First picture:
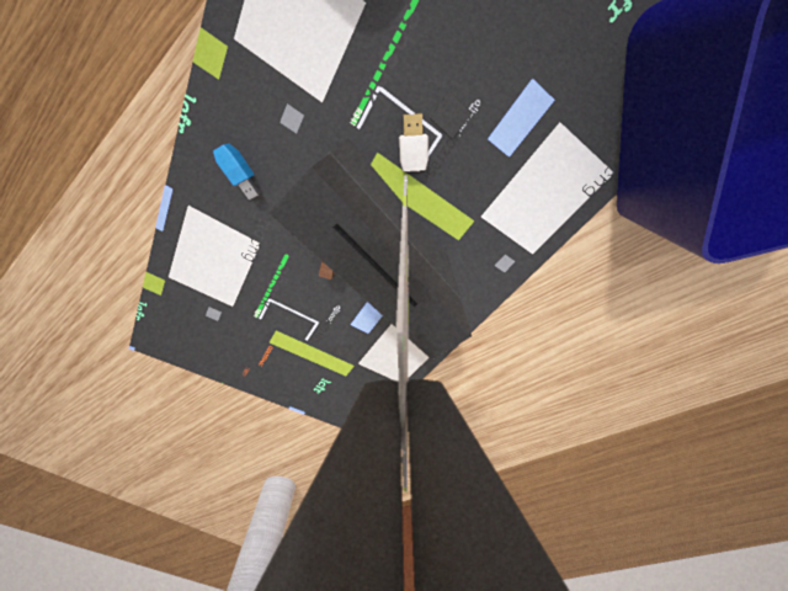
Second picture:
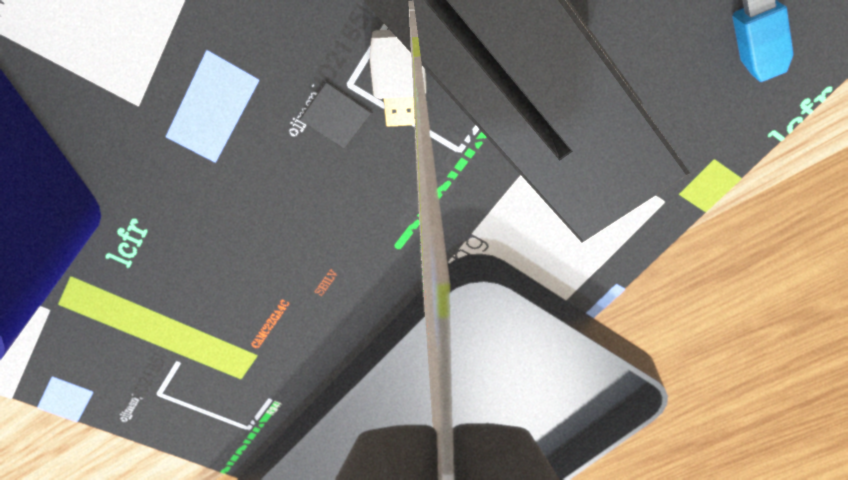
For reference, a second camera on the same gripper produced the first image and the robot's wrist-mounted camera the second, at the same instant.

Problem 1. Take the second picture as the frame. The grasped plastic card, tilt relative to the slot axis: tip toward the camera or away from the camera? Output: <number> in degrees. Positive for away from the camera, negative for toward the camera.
2

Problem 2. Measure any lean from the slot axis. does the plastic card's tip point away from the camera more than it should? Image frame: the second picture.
yes

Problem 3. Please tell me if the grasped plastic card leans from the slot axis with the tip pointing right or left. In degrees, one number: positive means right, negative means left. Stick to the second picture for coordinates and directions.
-2

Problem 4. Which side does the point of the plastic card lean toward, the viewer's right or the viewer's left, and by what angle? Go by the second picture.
The viewer's left, 2°

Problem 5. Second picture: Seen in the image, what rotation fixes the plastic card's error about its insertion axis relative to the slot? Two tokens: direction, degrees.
anticlockwise 39

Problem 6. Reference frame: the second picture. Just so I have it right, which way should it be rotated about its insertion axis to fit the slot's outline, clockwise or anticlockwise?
Anticlockwise

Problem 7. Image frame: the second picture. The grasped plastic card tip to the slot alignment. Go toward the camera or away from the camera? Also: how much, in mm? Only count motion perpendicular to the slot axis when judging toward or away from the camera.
toward, 14.1 mm
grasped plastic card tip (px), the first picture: [406, 241]
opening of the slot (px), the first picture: [378, 269]
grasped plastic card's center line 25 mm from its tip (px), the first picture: [406, 271]
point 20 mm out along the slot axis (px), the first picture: [376, 292]
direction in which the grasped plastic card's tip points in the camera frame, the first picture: [0.04, -0.59, 0.81]
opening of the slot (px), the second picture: [483, 56]
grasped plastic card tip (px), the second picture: [417, 141]
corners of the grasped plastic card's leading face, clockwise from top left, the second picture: [408, 8], [413, 8], [424, 248], [420, 249]
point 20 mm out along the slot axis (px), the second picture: [493, 97]
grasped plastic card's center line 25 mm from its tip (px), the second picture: [422, 201]
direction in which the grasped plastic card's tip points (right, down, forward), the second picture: [-0.04, -0.53, 0.85]
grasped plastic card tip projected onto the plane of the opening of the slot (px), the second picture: [417, 132]
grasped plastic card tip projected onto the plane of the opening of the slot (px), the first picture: [406, 237]
